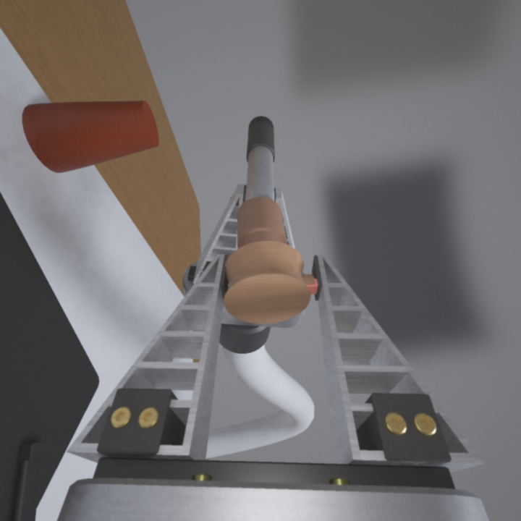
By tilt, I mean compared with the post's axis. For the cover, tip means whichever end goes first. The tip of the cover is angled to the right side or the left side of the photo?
It is angled to the left side.

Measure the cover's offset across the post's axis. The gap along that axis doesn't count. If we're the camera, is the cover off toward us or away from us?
toward us
